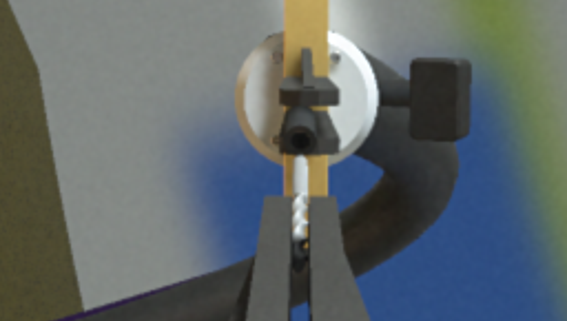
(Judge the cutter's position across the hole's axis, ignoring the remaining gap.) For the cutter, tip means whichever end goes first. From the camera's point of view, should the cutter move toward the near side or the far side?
Toward the near side.
